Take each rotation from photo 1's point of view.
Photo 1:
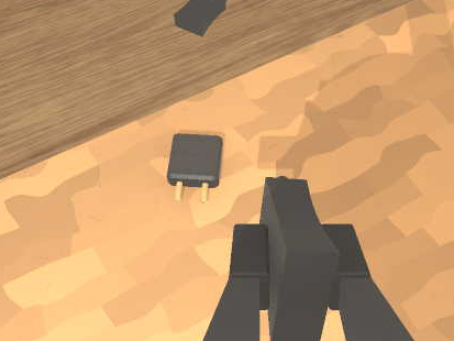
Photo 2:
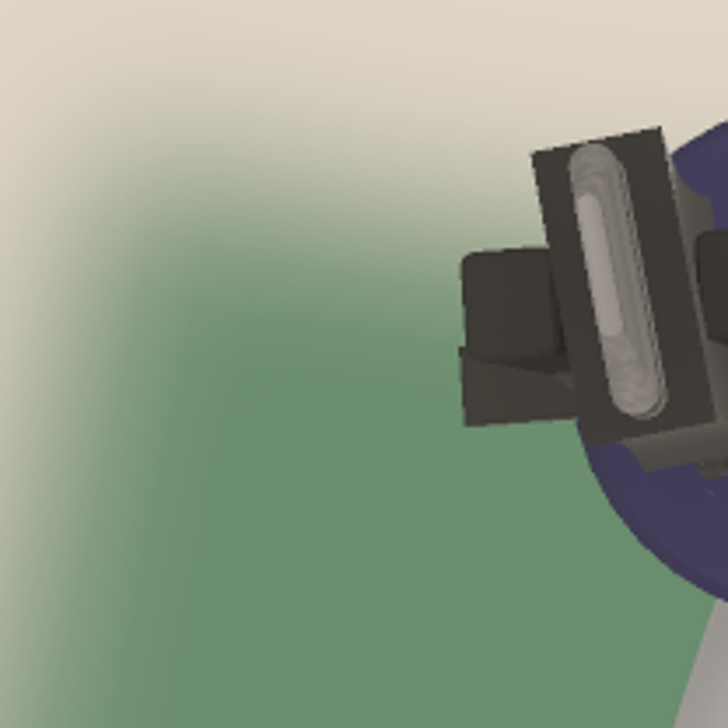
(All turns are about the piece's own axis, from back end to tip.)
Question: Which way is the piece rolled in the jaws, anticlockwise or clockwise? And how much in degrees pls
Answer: Clockwise, 7 degrees
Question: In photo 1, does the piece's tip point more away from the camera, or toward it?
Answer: Away
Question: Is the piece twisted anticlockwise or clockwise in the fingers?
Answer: Clockwise
